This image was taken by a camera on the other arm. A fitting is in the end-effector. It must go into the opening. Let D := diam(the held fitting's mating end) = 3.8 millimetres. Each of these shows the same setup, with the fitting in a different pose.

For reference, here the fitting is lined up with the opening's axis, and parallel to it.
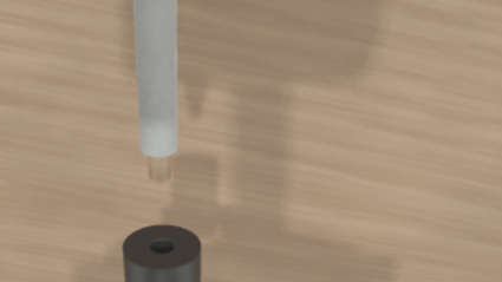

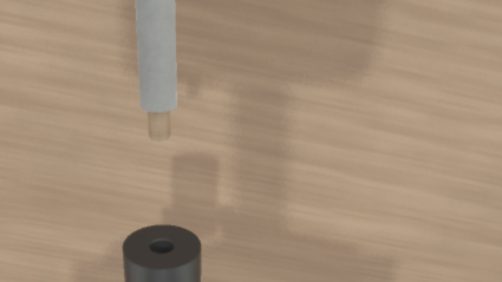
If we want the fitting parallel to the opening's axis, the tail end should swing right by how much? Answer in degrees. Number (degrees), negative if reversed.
0

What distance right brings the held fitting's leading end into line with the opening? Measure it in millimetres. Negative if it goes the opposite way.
0

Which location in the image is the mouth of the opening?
[161, 246]

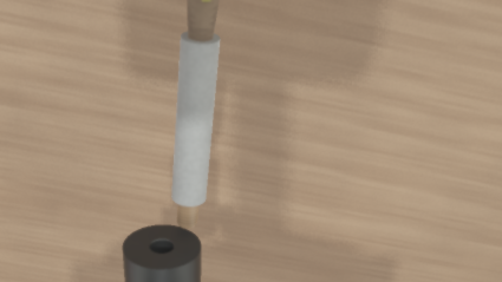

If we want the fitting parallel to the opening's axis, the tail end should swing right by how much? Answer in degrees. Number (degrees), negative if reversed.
-4

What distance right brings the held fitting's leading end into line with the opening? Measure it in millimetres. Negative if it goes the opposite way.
-5

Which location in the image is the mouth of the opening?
[161, 246]

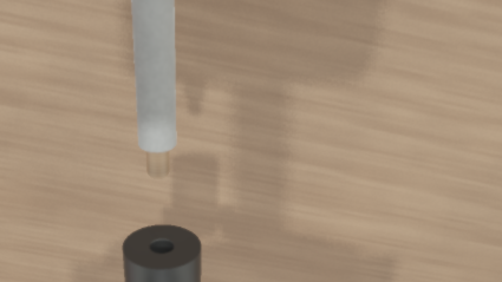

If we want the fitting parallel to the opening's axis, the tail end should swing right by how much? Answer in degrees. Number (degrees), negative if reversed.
0

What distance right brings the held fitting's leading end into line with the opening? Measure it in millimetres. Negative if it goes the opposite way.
0

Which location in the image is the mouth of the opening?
[161, 246]

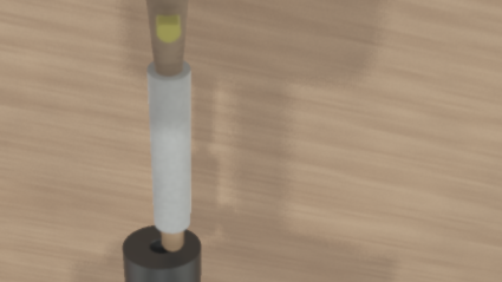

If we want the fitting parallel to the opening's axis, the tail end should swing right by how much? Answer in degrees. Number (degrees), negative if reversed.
0

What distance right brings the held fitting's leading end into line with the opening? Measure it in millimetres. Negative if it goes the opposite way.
-2

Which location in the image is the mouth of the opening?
[161, 246]

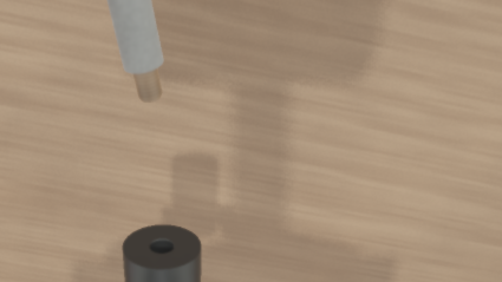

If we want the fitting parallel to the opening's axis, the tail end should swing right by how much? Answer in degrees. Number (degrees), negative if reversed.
+10

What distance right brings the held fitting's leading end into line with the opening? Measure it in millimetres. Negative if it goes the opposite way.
+1

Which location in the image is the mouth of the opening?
[161, 246]
